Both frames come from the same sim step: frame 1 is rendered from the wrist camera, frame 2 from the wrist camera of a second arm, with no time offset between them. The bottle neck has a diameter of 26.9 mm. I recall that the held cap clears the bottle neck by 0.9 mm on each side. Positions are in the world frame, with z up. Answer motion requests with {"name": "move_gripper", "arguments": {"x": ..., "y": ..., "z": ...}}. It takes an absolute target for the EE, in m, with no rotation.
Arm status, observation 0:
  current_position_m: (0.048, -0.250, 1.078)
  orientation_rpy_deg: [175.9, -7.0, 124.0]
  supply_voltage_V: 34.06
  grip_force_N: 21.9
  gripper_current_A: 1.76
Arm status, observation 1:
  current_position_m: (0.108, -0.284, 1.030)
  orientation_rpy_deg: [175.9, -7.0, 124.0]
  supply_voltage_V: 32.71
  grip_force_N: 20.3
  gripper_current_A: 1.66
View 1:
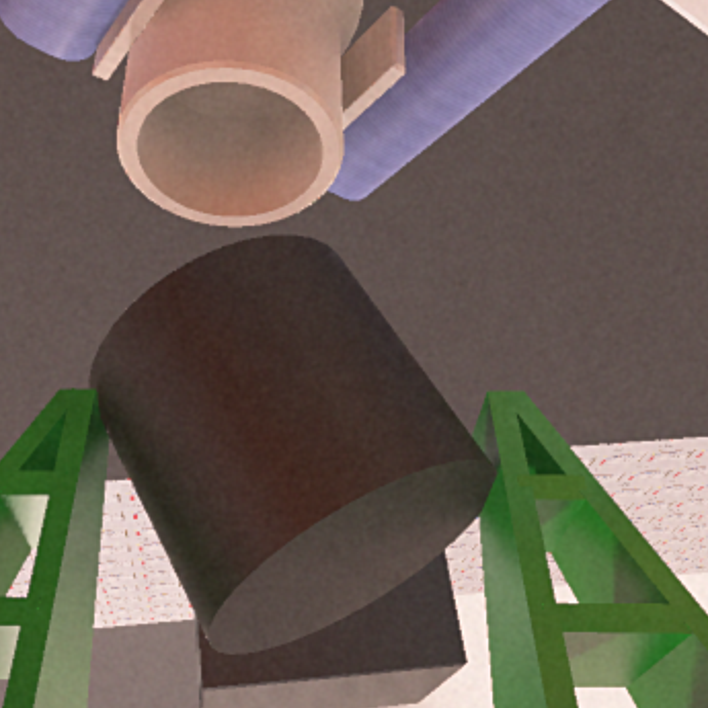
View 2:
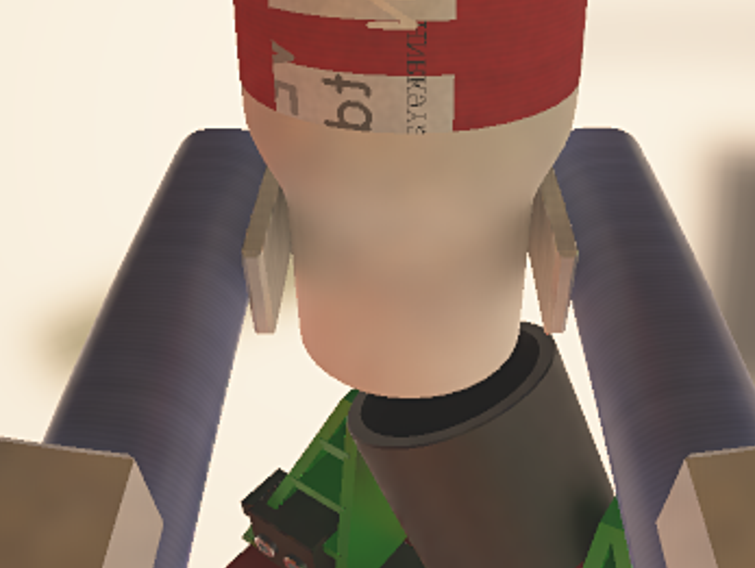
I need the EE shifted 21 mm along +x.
{"name": "move_gripper", "arguments": {"x": 0.129, "y": -0.284, "z": 1.030}}
